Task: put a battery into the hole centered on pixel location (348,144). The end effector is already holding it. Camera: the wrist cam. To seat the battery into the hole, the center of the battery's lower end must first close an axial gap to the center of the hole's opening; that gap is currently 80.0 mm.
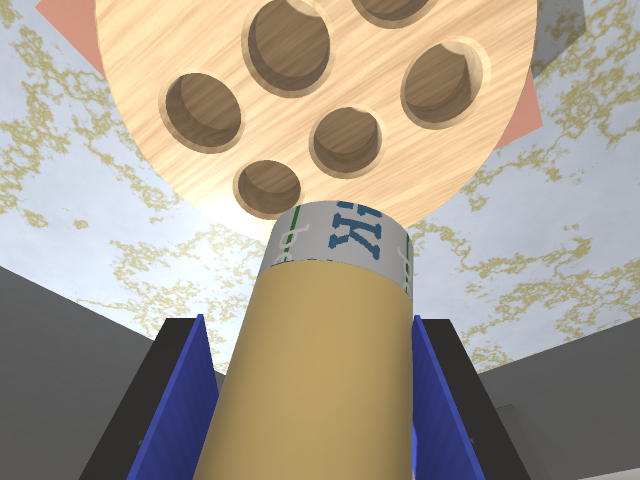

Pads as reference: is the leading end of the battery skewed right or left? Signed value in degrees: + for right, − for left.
+10

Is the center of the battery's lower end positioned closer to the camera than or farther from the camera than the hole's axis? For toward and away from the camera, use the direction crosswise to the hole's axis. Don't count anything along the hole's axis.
Closer

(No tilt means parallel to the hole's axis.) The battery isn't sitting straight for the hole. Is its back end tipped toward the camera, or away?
Away

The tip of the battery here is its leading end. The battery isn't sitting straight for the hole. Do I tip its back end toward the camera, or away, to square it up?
Toward

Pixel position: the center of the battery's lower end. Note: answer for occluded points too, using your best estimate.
[340, 247]

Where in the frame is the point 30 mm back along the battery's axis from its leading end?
[311, 429]

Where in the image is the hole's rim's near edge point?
[343, 109]

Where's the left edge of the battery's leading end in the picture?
[274, 245]

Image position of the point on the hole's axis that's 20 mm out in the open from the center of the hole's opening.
[352, 168]

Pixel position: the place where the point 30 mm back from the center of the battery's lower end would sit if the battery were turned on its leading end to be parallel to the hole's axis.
[356, 416]

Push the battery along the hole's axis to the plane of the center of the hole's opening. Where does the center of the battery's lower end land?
[327, 103]
